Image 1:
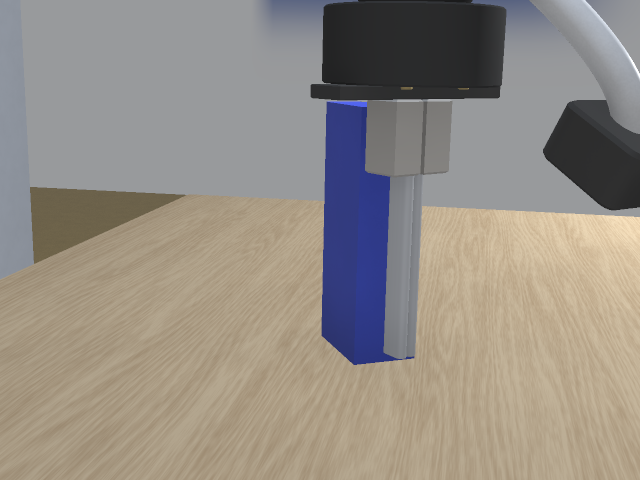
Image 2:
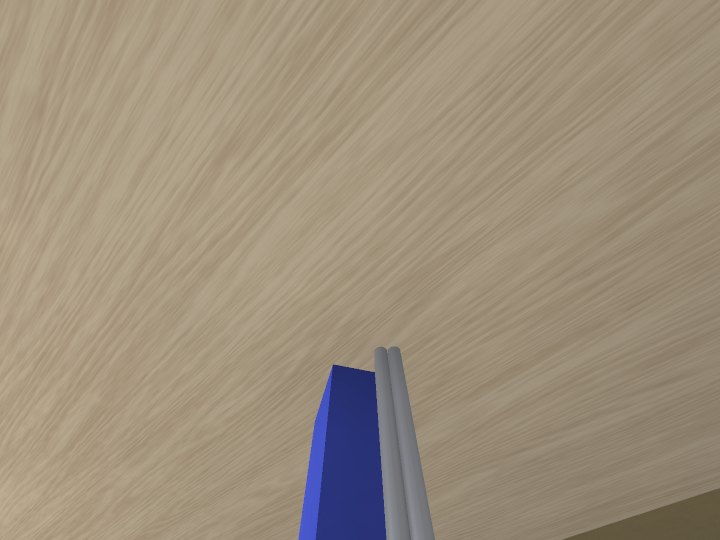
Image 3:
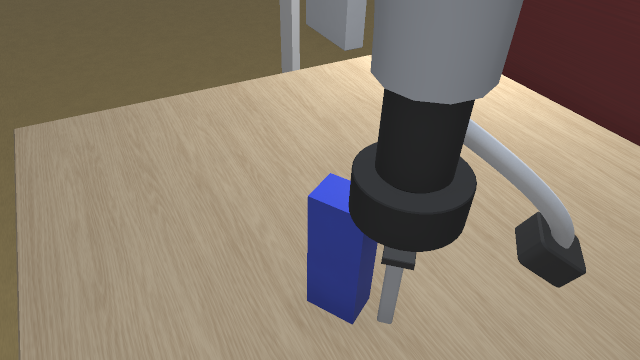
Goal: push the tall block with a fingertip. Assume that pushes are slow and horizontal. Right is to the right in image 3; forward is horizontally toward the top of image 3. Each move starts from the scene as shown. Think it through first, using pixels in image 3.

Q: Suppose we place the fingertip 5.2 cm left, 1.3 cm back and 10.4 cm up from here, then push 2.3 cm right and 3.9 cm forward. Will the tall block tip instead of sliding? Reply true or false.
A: Center of mass: [342, 252]
Path: [329, 243] to [359, 206]
The push is 11.7 cm up, and the edge of the base is 1.8 cm past the center of mass.
Tipping takes table friction over about 0.2, and most tables have more.
Answer: true

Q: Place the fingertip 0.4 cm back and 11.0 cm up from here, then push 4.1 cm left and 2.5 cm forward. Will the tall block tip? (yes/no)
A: Center of mass: [342, 252]
Path: [404, 230] to [344, 205]
The push is 12.2 cm up, and the edge of the base is 2.4 cm past the center of mass.
Tipping takes table friction over about 0.2, and most tables have more.
Answer: yes
